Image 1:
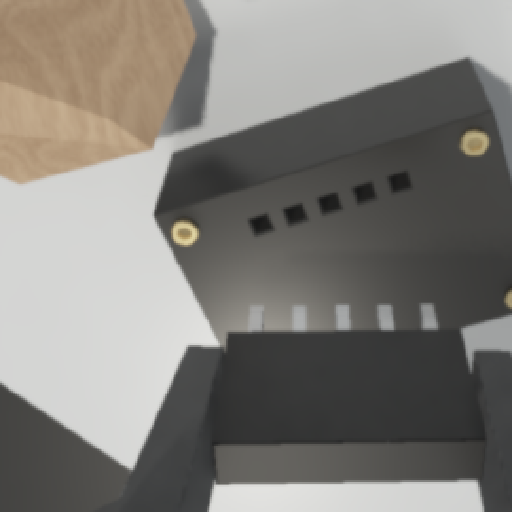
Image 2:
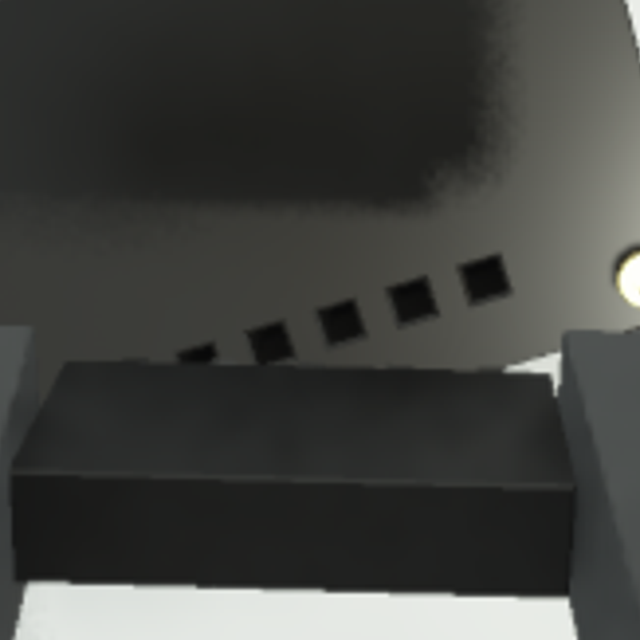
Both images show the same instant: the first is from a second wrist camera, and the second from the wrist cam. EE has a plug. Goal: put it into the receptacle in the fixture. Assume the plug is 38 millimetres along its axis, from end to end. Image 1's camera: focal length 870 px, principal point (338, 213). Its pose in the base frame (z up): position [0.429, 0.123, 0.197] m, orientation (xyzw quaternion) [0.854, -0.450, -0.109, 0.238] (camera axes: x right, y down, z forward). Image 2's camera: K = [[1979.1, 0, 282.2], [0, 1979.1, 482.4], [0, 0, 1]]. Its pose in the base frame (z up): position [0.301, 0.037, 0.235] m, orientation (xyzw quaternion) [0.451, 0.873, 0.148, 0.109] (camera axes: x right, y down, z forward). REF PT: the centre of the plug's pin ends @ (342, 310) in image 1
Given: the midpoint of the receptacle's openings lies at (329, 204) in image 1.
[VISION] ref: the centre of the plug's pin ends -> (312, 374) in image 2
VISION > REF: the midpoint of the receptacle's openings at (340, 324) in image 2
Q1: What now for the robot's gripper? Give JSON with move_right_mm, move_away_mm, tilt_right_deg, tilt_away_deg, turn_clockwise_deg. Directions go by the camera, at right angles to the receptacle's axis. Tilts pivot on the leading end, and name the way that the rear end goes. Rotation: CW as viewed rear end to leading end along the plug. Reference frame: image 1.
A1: {"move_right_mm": -1.4, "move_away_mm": -4.8, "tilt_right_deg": 0, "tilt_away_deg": 0, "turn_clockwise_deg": -19}

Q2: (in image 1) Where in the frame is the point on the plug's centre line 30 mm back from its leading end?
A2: (348, 423)

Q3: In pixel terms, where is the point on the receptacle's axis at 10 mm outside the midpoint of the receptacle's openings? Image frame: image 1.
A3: (330, 228)

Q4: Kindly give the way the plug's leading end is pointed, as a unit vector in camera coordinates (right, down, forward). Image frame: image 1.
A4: [-0.03, -0.51, 0.86]

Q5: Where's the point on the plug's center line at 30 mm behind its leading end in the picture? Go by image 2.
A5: (295, 494)

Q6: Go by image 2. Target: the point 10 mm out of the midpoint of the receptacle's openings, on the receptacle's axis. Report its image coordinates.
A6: (337, 352)

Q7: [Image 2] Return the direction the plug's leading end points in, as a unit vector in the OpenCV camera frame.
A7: [0.06, -0.36, 0.93]

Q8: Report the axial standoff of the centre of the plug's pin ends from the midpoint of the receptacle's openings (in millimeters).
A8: 32.4 mm

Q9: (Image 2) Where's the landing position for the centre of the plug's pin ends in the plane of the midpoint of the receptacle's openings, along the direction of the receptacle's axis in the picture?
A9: (325, 281)

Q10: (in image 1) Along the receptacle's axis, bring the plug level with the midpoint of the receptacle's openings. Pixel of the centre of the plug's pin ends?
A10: (337, 222)

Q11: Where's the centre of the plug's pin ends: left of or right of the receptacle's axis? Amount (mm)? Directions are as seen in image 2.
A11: Left, 2.1 mm

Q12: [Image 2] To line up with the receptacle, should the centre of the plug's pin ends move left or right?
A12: Right

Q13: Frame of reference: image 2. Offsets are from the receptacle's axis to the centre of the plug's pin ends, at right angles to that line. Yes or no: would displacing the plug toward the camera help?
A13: No
